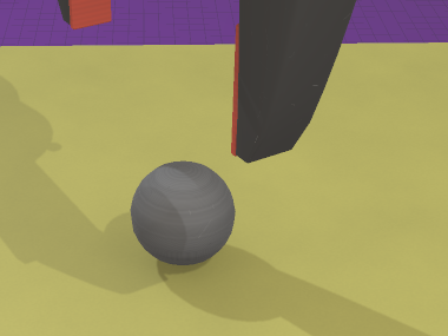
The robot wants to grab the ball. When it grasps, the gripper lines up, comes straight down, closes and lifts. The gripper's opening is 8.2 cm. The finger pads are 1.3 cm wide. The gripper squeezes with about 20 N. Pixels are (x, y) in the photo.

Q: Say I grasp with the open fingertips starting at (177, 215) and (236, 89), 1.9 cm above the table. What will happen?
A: A finger hits the ball on the way in.
